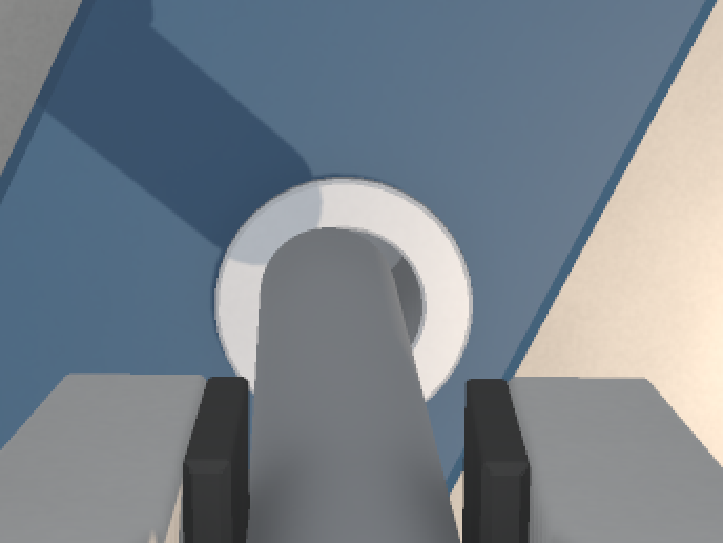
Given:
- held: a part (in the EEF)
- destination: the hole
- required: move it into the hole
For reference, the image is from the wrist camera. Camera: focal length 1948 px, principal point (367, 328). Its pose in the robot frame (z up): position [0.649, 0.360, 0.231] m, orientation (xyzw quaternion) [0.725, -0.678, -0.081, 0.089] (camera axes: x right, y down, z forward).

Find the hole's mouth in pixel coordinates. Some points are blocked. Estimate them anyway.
(343, 307)

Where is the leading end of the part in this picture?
(327, 291)

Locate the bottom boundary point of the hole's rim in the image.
(344, 383)

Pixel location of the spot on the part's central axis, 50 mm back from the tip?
(344, 472)

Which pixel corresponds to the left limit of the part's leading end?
(274, 291)

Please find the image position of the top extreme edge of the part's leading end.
(327, 238)

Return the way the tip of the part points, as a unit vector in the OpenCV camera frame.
[-0.04, -0.24, 0.97]

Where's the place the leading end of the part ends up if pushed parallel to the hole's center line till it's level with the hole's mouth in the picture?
(330, 257)

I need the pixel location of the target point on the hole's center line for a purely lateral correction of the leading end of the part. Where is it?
(342, 345)

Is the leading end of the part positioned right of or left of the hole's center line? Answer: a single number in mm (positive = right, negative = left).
-1

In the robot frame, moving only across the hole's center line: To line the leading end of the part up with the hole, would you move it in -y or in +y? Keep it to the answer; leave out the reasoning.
-y

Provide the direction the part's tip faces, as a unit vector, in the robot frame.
[0.00, 0.04, -1.00]

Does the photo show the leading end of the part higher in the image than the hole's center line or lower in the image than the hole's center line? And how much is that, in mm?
higher, 5 mm

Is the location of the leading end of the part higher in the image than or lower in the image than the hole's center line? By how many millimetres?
higher, 5 mm

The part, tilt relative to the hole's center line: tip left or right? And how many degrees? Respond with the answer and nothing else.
left, 2°

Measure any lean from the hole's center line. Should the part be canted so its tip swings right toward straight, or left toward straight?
Right

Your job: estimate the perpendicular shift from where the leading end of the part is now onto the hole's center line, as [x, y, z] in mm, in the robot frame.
[-4.7, -1.6, 0.0]

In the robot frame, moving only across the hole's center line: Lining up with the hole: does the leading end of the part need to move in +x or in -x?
-x

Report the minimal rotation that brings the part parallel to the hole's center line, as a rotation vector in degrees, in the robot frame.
[-2, 0, 0]

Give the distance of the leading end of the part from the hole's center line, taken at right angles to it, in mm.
5 mm

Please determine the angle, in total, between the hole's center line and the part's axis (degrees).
2°
